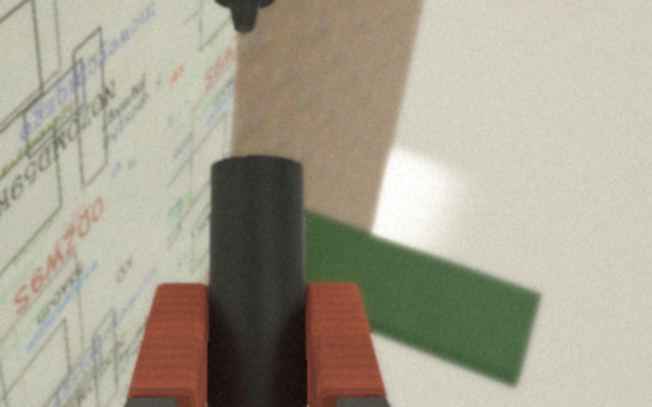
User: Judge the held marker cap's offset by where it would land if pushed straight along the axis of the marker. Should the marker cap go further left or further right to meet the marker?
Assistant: left

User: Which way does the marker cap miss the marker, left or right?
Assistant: right

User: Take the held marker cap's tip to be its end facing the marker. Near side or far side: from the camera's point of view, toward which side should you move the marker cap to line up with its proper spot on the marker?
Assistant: Near side
